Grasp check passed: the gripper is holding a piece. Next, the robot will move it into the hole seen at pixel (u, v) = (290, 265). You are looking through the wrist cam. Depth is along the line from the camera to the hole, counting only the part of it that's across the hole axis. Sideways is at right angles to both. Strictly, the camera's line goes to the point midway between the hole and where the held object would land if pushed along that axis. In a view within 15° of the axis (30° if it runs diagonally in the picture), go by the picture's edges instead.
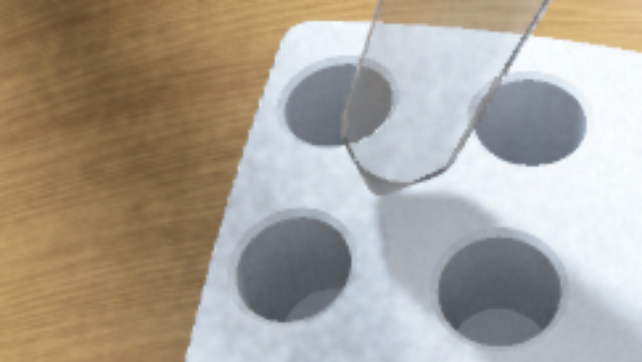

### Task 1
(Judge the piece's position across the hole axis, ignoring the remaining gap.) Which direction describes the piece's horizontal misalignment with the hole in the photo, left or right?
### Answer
Right
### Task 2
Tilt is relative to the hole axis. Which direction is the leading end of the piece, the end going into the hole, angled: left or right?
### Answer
left
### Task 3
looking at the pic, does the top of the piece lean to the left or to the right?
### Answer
right
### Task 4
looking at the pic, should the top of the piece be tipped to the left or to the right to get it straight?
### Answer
left
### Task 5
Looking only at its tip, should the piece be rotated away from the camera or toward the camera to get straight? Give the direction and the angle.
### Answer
Toward the camera, 8°
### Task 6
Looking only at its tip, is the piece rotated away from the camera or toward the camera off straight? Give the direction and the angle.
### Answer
Away from the camera, 8°
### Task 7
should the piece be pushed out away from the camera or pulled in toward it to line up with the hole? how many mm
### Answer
pulled in toward the camera, 9.5 mm
